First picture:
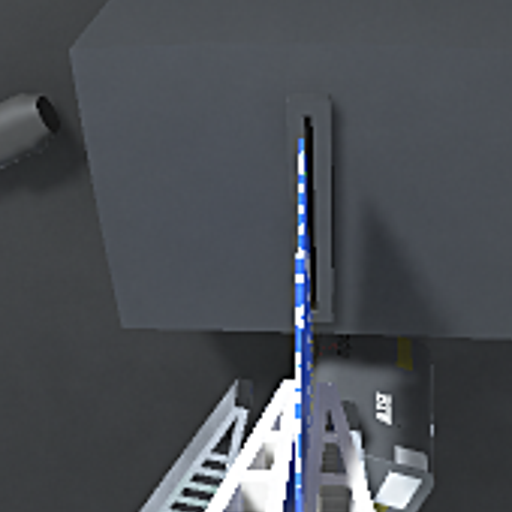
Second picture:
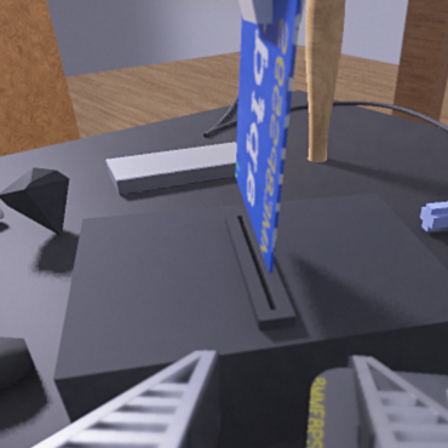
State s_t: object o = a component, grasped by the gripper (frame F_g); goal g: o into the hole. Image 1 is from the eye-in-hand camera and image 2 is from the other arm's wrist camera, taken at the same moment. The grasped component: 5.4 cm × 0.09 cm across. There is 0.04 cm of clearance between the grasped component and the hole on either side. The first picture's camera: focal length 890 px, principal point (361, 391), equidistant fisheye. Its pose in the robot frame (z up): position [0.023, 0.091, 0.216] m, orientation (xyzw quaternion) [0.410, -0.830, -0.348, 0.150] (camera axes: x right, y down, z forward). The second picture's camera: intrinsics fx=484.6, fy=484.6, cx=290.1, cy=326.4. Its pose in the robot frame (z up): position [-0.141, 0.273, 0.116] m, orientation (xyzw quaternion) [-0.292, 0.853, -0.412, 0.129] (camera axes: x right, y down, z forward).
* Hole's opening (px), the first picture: (311, 220)
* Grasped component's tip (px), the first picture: (306, 240)
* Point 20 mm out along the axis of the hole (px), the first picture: (303, 271)
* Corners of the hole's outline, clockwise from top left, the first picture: (304, 119), (312, 119), (317, 308), (310, 308)
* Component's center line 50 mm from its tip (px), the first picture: (305, 411)
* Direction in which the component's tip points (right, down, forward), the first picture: [-0.04, -0.75, 0.66]
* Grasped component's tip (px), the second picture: (251, 218)
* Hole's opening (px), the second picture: (254, 255)
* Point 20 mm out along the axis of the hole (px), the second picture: (252, 192)
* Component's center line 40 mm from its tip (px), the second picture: (261, 66)
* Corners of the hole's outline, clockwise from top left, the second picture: (237, 217), (242, 216), (276, 307), (270, 308)
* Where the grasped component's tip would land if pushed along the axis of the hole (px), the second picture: (252, 252)
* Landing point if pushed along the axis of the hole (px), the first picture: (310, 212)
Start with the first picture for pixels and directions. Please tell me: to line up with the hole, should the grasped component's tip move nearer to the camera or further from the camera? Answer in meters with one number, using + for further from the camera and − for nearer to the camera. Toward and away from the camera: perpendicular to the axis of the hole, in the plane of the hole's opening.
+0.0021
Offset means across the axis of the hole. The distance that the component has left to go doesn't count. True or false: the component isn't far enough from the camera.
True
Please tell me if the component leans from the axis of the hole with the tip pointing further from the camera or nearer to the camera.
Nearer
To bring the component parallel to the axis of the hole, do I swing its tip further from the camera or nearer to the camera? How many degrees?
Further, 3°
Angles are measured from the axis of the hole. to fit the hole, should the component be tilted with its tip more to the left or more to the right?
right
